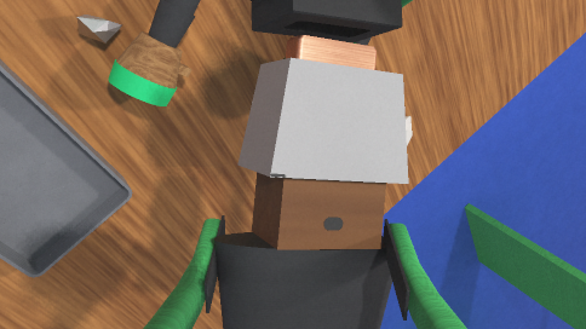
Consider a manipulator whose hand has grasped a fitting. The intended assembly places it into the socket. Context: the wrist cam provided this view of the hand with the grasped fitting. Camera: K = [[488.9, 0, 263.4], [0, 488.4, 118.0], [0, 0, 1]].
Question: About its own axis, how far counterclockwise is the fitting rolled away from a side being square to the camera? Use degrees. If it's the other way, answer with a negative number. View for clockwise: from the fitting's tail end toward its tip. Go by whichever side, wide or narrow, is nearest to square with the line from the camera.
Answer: -28.3
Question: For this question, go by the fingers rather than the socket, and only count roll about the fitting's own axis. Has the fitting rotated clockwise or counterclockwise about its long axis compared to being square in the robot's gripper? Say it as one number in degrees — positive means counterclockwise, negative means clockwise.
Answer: -24.6
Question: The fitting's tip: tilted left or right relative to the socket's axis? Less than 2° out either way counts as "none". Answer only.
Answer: Right
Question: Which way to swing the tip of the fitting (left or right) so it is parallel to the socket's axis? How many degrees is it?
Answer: 7.2° left
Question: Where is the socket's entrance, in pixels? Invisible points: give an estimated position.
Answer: (327, 29)
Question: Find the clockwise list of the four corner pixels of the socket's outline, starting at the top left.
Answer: (279, 28), (299, 20), (373, 30), (350, 37)
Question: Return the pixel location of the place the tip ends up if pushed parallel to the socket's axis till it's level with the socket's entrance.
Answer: (331, 27)
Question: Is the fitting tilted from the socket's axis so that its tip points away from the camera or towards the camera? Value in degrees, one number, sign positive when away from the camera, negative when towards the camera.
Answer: -2.5
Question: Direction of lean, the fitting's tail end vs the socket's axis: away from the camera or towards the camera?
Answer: Away
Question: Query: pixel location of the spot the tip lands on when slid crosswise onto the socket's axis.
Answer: (327, 44)
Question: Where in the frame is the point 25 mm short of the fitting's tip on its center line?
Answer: (324, 133)
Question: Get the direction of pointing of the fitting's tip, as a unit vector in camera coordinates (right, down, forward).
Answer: [0.09, -1.00, 0.01]
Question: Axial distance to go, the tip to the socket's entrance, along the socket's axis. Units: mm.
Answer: 4.2 mm
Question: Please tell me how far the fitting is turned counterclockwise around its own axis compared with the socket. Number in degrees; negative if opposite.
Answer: +8.6
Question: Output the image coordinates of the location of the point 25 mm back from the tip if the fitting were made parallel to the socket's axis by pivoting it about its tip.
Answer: (335, 133)
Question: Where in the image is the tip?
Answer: (332, 43)
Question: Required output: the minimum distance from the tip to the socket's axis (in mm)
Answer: 2.1
